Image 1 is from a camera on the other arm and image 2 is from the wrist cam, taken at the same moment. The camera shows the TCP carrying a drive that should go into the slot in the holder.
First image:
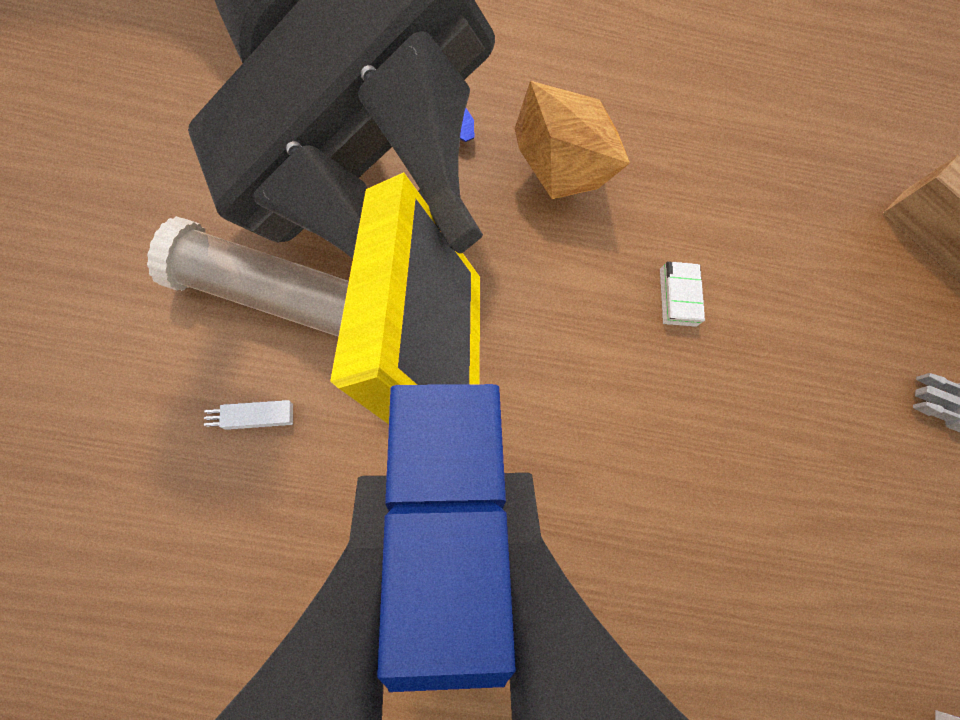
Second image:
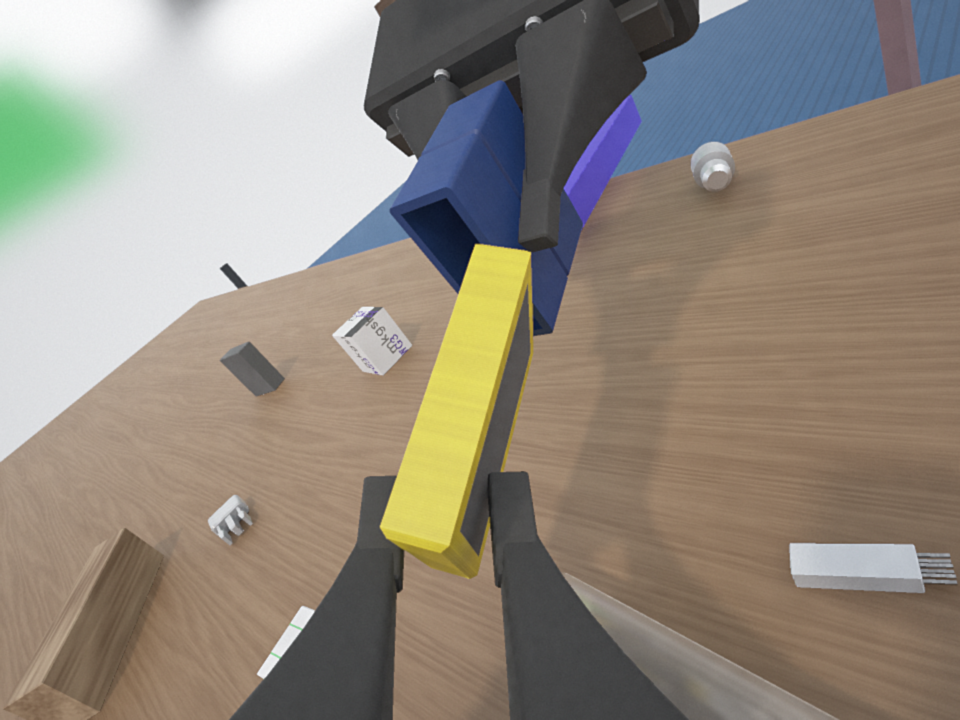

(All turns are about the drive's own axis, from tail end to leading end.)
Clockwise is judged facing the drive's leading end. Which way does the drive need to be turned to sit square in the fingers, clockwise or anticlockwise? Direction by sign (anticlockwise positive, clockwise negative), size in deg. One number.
9.0

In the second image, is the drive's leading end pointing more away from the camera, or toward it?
Away
